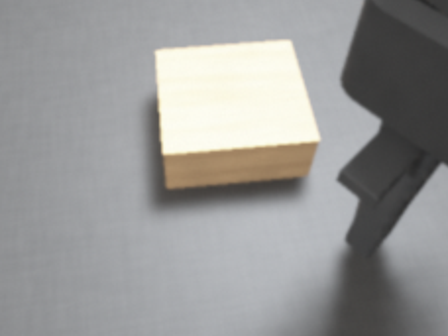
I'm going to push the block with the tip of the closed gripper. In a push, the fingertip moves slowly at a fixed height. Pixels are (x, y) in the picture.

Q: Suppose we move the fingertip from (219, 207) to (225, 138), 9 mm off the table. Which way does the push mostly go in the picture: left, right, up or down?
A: up

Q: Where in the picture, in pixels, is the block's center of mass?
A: (230, 111)

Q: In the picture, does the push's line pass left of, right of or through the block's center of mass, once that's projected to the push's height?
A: Through it

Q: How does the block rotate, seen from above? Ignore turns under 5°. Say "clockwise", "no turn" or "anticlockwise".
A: no turn
